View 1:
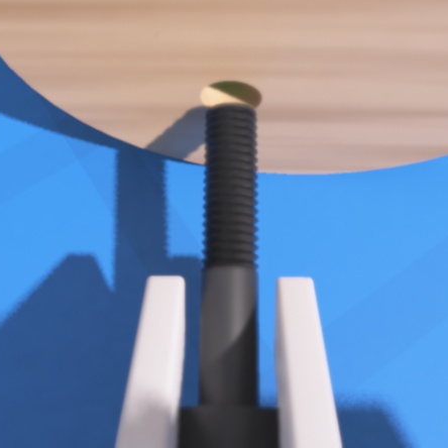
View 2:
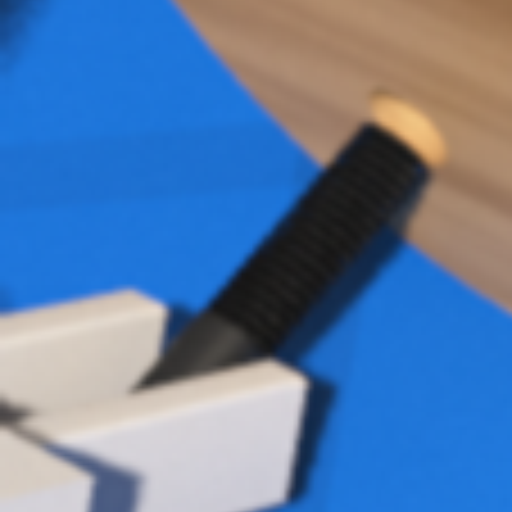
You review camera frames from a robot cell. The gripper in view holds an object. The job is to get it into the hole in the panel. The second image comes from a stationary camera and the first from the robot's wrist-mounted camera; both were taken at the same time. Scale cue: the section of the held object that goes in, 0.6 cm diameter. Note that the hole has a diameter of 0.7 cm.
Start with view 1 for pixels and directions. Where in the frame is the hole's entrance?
(231, 97)
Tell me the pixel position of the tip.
(231, 112)
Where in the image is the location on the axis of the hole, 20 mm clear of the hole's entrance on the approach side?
(222, 269)
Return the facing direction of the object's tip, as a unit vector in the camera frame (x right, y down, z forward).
[0.01, -0.88, 0.48]
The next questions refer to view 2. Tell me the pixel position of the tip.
(396, 148)
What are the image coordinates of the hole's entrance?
(408, 128)
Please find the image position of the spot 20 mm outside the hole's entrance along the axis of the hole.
(205, 313)
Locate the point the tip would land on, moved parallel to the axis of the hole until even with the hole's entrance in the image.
(411, 135)
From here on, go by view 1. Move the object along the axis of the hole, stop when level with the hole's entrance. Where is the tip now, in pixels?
(231, 101)
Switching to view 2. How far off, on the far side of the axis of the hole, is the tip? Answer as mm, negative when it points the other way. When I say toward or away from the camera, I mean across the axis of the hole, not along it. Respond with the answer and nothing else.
0
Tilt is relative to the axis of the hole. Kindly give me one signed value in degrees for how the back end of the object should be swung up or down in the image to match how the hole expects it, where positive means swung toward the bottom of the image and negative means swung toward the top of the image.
-6.2°
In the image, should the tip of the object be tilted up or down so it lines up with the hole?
down
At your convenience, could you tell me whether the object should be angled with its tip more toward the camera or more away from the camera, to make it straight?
Away
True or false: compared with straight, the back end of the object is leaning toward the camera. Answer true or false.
false
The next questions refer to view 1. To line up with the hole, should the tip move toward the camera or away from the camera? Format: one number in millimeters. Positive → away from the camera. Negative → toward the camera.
-1
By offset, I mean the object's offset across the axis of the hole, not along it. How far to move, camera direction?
1 mm toward the camera.
